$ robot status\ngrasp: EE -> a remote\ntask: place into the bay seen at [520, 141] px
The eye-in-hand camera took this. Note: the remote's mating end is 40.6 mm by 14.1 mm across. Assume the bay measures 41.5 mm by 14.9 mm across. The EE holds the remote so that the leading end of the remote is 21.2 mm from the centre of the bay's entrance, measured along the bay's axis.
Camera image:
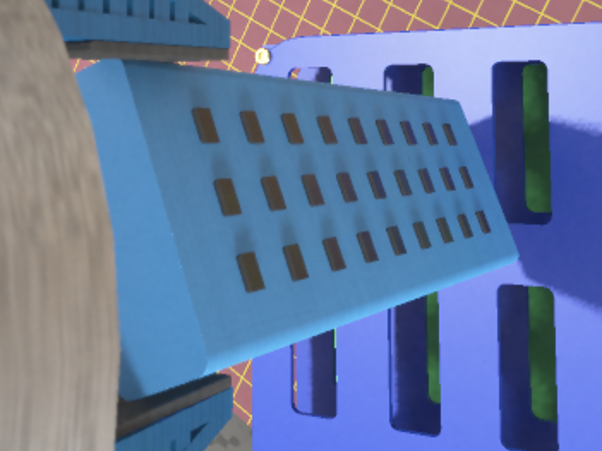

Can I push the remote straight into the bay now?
Not yet. Swing the remote's rear end 3° down in the image, pivoting on its tip. Roll it 22° clockwise, as seen from its rear end. Shift the remote 8 mm up in the image and 10 mm towards the camera. Then slide it straight in.
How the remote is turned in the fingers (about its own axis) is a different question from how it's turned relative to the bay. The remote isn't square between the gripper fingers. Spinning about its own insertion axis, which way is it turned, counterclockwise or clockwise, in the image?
counterclockwise
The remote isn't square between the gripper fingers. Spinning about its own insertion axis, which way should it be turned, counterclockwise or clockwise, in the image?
clockwise
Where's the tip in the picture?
[462, 186]
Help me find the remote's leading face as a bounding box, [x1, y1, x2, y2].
[407, 96, 521, 278]
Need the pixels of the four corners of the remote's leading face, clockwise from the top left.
[407, 118], [457, 96], [521, 260], [467, 278]
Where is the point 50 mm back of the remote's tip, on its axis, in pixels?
[376, 195]
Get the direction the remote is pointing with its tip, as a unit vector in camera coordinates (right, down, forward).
[0.47, 0.11, 0.88]
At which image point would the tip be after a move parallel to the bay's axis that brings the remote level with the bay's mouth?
[491, 179]
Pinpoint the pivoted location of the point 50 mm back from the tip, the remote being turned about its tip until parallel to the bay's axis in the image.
[371, 208]
